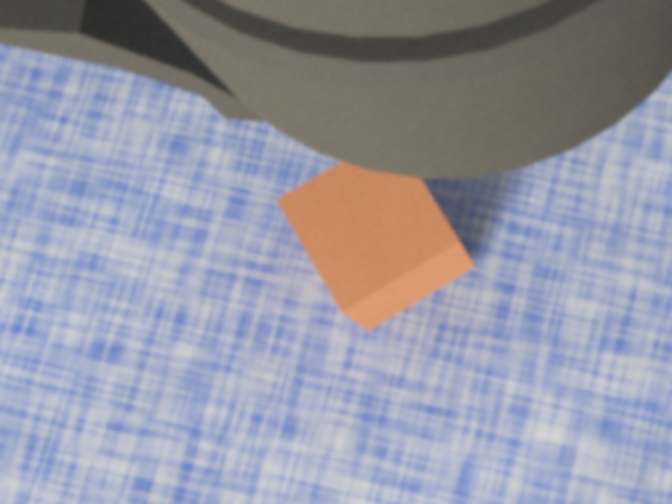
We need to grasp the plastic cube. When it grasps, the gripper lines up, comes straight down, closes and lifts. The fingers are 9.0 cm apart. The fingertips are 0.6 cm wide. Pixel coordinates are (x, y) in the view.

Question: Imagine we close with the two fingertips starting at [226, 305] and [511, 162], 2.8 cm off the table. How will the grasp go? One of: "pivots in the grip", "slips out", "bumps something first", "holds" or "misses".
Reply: holds
